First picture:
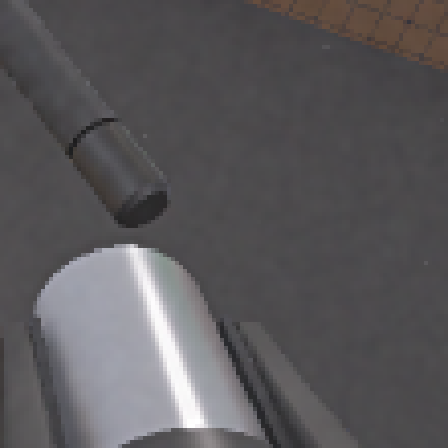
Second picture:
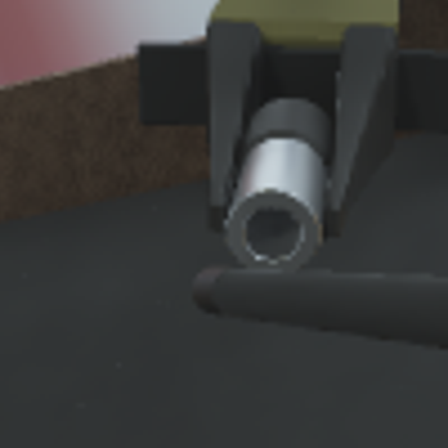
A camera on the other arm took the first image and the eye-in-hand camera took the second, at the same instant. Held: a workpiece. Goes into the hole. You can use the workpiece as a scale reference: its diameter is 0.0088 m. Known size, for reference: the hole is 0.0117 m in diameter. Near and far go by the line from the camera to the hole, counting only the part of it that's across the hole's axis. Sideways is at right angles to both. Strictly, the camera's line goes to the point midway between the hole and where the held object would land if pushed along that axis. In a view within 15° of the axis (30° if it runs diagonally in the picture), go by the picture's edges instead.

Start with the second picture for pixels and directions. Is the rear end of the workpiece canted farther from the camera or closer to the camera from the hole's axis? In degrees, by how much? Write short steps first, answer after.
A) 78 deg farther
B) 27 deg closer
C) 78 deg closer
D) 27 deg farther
Leading end at (212, 290)
50 mm back along its center line: (315, 300)
If it were straight, that would be at (173, 431)
The difference has a component of 132.0 px closer to the camera
At about 5.83 px/mm, that's 132.0 / 5.83 = 22.6 mm
Its rear end leans asin(22.6 / 50) = 27° that way, so its leading end points farther from the camera
Answer: B
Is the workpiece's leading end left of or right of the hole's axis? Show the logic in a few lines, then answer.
Leading end at (212, 290), hole at (272, 234)
Gap along the axis ≈ 28.0 mm
Pushed straight in, it lands at (229, 232)
Its miss has a component of 42.6 px left
Scale that way ≈ 4.86 px/mm
Offset = 42.6 / 4.86 = 8.8 mm
Answer: Left
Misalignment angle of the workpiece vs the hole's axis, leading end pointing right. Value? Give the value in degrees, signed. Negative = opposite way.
-19
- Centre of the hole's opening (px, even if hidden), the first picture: (116, 319)
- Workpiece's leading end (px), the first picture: (148, 209)
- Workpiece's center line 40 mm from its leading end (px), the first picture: (8, 27)
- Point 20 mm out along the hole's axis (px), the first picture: (90, 237)
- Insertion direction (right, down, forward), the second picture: [0.02, -0.38, 0.93]
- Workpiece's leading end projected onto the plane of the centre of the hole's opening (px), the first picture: (195, 319)
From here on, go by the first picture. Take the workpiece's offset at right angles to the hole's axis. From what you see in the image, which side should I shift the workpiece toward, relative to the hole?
The left
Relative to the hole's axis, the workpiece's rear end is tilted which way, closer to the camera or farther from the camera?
Closer
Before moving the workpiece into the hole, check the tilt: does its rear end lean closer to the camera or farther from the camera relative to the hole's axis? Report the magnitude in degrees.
Closer, 31 deg
